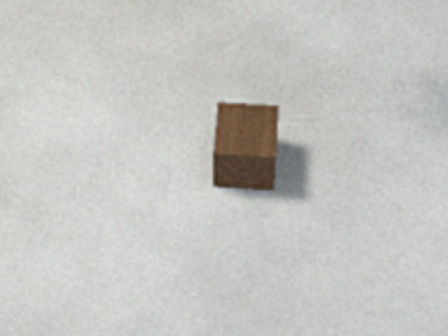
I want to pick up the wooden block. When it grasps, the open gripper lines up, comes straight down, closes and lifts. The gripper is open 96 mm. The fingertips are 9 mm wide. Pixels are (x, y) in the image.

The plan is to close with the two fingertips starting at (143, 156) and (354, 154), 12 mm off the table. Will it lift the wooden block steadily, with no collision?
Yes
